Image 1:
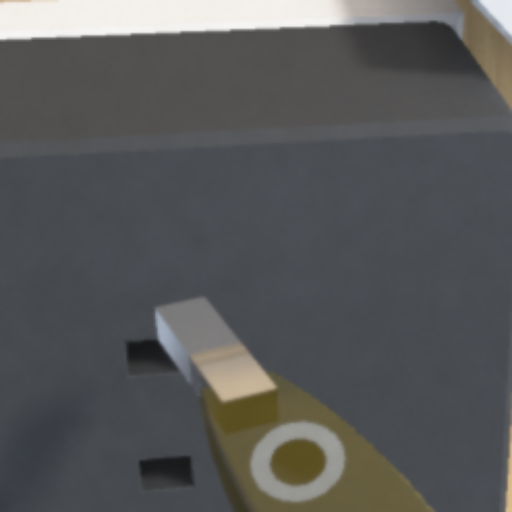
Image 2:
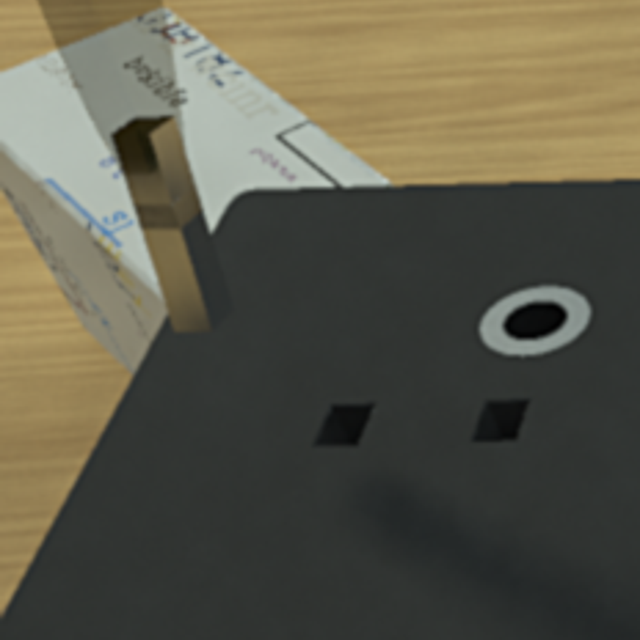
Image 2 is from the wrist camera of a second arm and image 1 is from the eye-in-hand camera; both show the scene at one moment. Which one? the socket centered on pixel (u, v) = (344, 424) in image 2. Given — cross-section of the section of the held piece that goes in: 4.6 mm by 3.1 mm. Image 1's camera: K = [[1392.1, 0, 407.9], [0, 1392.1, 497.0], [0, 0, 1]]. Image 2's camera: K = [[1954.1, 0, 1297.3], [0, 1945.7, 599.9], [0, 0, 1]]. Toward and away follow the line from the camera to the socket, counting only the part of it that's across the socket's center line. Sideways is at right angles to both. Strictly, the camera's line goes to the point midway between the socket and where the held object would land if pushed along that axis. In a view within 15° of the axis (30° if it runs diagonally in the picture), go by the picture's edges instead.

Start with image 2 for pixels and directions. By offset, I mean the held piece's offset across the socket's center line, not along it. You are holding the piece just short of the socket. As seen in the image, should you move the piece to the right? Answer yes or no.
Yes
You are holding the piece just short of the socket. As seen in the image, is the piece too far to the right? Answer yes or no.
No
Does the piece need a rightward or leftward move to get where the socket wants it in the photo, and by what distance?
Rightward, 6 mm
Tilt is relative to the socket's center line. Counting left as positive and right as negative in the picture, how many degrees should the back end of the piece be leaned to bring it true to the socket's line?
9°
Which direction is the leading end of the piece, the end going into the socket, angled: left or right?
left
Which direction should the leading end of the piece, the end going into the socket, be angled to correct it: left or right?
right
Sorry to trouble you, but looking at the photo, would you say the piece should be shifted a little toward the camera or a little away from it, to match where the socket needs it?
toward
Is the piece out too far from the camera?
Yes
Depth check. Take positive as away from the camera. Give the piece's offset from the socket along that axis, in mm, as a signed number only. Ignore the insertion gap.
+7
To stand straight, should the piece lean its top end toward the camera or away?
toward
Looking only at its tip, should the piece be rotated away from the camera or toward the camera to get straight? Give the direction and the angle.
Away from the camera, 13°
